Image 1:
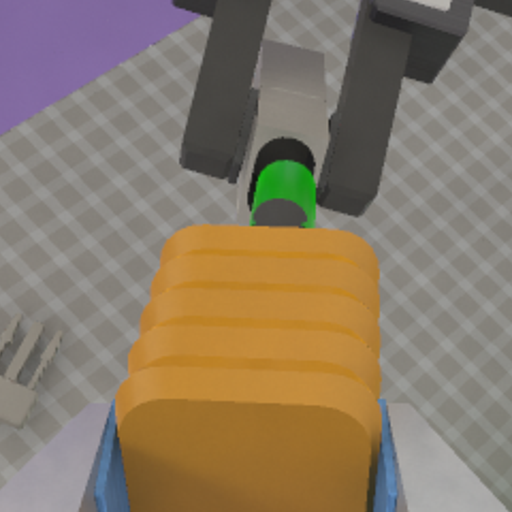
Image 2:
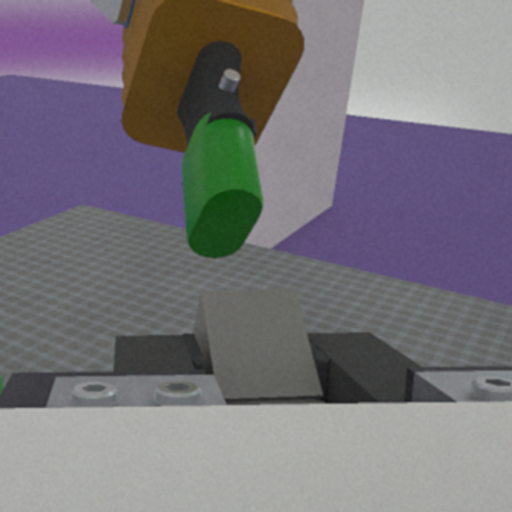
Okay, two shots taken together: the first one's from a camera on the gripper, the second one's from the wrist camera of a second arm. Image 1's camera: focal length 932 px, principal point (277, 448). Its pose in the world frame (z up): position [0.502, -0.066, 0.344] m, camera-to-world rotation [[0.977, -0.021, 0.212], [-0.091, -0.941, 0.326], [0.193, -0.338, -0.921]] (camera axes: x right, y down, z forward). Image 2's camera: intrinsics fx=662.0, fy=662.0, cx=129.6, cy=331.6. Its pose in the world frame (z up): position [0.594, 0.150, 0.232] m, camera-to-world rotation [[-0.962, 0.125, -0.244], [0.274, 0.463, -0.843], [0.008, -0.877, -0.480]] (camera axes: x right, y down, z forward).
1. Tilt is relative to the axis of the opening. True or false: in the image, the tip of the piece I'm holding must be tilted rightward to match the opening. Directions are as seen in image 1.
False

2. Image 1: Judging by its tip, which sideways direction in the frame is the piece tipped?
Right

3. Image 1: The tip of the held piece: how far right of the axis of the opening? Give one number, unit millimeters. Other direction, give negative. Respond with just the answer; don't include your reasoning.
1

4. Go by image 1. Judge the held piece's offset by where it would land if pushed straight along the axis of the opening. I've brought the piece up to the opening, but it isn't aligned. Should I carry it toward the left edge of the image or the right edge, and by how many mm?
The left edge, 1 mm

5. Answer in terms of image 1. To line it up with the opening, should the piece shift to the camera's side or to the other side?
the other side

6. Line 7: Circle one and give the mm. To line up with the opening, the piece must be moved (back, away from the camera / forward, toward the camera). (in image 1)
Back, away from the camera, 6 mm

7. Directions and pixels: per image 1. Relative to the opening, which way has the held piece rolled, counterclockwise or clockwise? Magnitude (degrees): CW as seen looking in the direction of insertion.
13° counterclockwise
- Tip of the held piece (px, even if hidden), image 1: (286, 205)
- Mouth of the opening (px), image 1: (280, 182)
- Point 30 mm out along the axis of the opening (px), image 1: (279, 255)
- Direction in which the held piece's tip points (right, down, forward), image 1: [0.07, -0.67, 0.74]
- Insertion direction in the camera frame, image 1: [0.01, -0.68, 0.73]
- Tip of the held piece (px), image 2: (224, 226)
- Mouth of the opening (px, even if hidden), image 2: (235, 331)
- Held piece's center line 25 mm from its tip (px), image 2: (214, 140)
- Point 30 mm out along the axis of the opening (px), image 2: (213, 211)
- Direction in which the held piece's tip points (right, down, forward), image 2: [0.00, 0.82, -0.58]
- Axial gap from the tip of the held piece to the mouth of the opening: 20 mm
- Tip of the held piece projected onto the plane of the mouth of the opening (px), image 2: (241, 311)
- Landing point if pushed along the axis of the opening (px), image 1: (287, 159)

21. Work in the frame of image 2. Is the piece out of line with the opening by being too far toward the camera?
Yes
